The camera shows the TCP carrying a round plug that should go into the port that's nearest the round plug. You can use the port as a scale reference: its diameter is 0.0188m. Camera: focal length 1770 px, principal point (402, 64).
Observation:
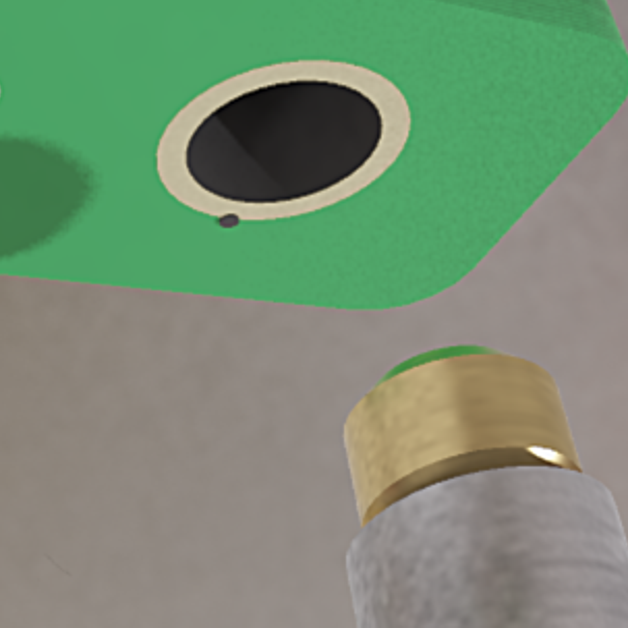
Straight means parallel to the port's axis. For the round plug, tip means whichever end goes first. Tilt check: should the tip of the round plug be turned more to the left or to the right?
left
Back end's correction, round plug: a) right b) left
a
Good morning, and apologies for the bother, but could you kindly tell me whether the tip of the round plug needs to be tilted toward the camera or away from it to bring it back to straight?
Toward
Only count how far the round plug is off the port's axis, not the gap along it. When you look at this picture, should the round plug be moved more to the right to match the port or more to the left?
left
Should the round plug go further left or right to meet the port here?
left
